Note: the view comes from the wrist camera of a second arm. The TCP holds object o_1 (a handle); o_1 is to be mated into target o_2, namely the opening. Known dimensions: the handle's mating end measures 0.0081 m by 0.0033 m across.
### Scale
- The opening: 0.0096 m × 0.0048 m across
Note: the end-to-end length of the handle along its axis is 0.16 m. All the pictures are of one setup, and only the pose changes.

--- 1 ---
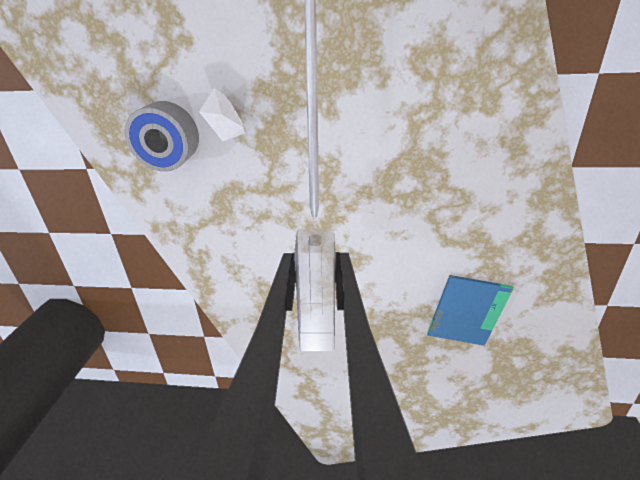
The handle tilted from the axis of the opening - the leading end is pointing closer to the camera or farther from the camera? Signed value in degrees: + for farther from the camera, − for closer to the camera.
0

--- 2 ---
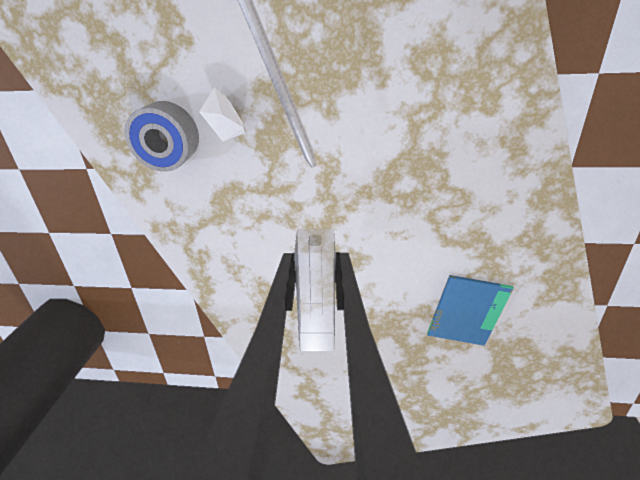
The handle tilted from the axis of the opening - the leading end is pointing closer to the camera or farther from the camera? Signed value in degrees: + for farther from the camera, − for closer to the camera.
6

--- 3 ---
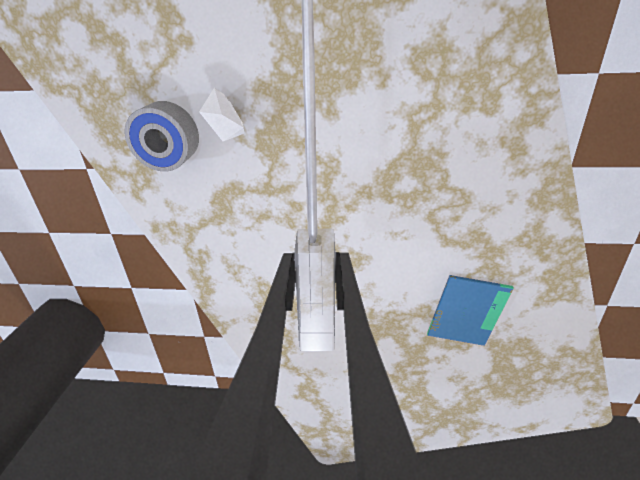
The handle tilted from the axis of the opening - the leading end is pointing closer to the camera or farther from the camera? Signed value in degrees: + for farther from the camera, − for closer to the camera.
1

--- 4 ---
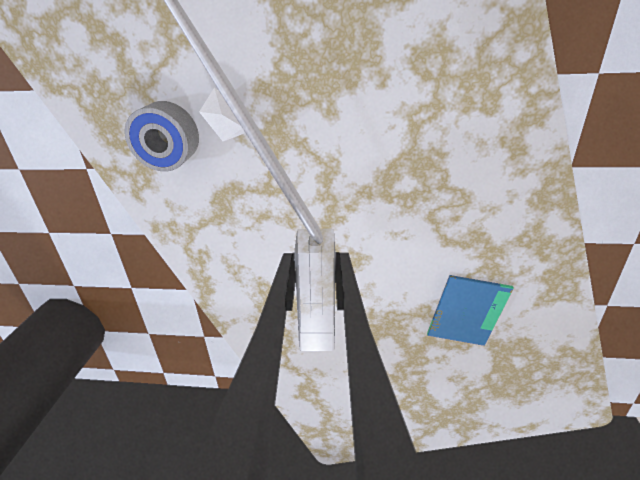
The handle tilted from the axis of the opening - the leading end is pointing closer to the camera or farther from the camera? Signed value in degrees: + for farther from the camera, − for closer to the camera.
-2

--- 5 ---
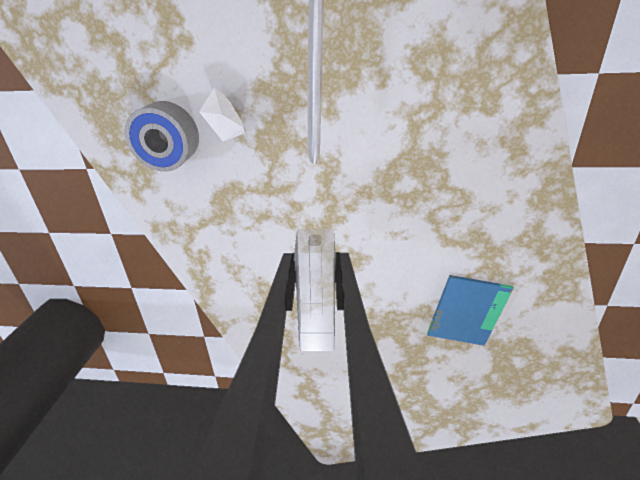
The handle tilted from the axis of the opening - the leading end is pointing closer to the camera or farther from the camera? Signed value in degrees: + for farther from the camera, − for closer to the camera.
0

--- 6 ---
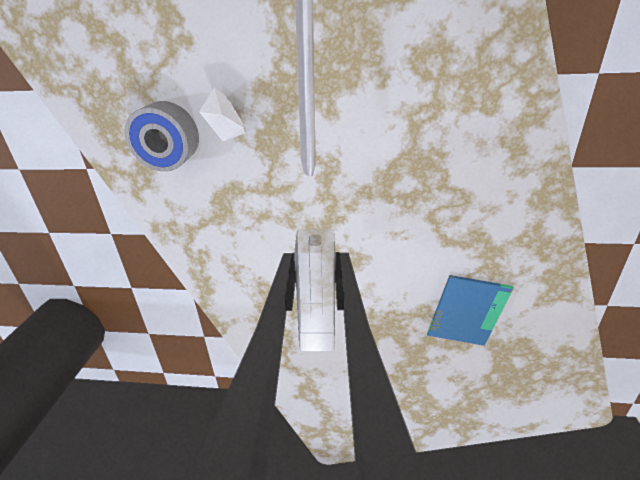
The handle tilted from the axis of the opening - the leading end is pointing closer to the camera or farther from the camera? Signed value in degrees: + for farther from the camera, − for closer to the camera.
0

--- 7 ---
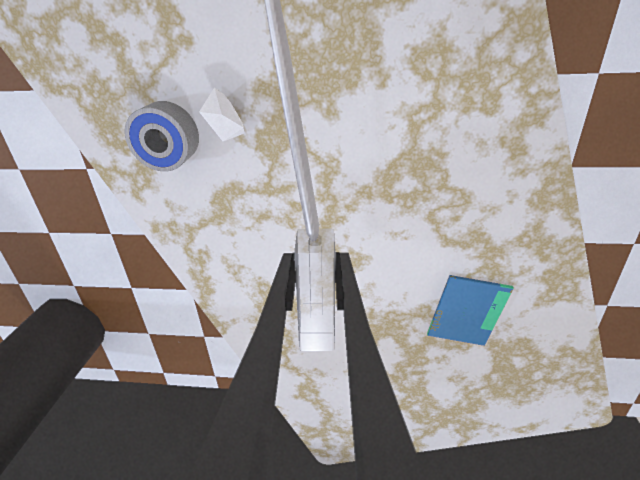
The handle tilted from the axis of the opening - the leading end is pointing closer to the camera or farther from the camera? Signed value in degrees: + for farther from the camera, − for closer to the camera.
0
